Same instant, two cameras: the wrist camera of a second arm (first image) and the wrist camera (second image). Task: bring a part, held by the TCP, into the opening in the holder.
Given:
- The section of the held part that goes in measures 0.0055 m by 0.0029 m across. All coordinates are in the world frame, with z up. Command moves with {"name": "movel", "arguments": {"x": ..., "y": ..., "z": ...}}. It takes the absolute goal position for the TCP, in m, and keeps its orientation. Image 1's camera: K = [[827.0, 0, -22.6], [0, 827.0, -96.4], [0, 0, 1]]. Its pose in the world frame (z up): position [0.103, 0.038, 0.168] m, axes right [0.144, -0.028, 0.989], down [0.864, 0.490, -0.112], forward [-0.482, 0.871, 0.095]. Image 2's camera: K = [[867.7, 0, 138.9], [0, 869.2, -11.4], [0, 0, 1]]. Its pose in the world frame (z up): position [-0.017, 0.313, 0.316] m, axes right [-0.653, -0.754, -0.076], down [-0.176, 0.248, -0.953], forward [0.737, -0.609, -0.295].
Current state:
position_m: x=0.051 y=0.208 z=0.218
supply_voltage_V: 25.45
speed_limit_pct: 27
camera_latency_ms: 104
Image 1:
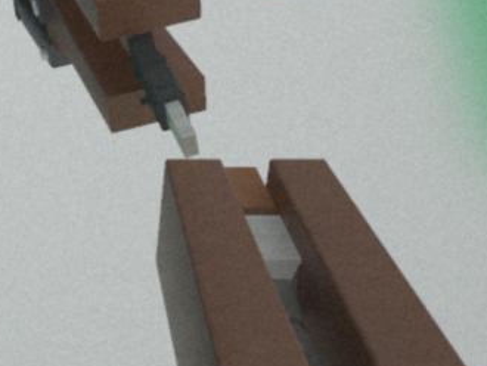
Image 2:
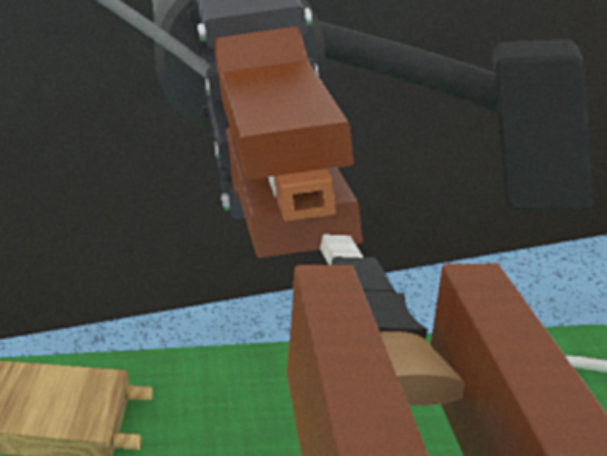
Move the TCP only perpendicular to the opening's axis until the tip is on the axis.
{"name": "movel", "arguments": {"x": 0.054, "y": 0.210, "z": 0.223}}
